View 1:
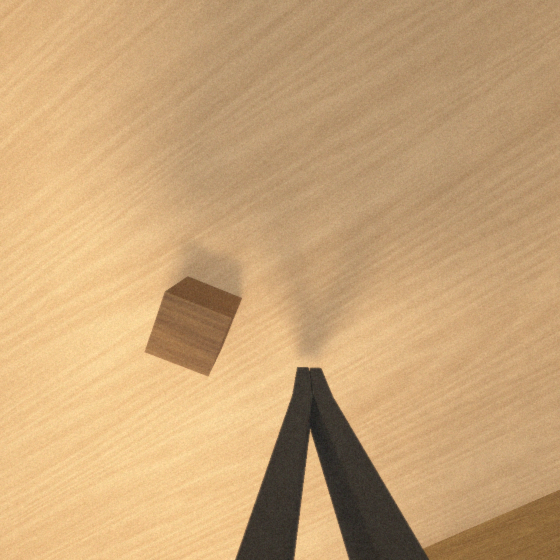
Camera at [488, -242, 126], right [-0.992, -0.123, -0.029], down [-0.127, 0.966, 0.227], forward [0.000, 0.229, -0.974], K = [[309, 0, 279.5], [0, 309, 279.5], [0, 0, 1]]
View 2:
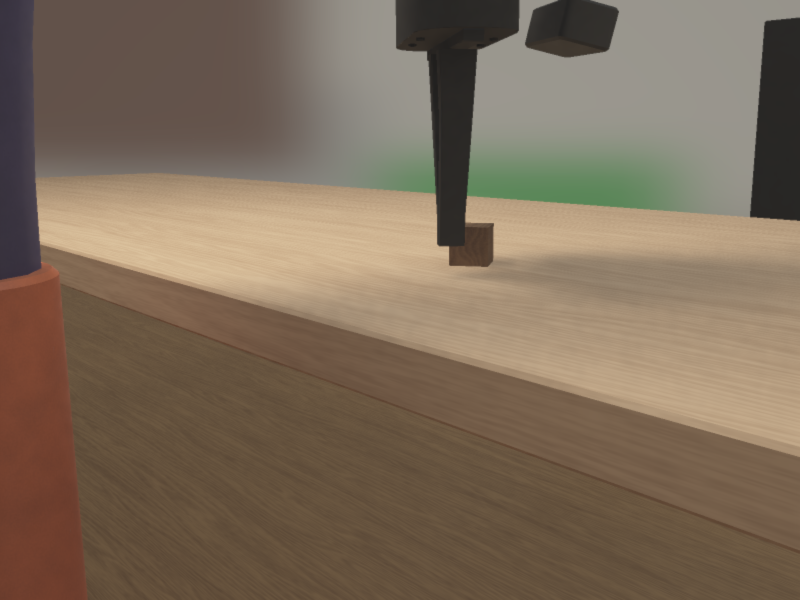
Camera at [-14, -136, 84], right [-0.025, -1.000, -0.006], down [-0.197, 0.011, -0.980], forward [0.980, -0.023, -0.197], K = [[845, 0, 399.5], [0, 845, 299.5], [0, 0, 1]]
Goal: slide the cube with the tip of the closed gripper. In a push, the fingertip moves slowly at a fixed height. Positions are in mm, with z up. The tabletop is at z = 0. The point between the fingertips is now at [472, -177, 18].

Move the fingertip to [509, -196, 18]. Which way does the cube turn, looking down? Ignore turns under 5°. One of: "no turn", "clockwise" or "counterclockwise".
counterclockwise

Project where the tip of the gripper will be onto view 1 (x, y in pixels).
[217, 326]

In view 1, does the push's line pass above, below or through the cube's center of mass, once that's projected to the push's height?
Above it

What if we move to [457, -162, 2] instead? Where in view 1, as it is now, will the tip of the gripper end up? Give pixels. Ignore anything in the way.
[333, 398]

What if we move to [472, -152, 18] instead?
[299, 438]

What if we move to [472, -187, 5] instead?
[310, 345]
